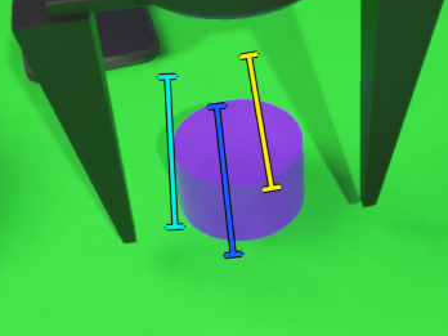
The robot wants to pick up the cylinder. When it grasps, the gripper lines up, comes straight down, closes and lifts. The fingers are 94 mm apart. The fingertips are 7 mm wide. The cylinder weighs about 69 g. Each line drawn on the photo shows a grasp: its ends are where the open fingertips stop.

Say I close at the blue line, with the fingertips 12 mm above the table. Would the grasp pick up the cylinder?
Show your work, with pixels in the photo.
Open fingertips: (216, 106) and (233, 254)
Way in: clear.
The fingers overlap it by 21 mm from their tips.
Width at the pads: 54 mm
Once gripped, the pads press on it head-on.
Weight: about 69 g
Center of mass: (240, 168), 7 mm horizontally from the middle of where it's gripped
The pads can hold that.
Answer: Yes
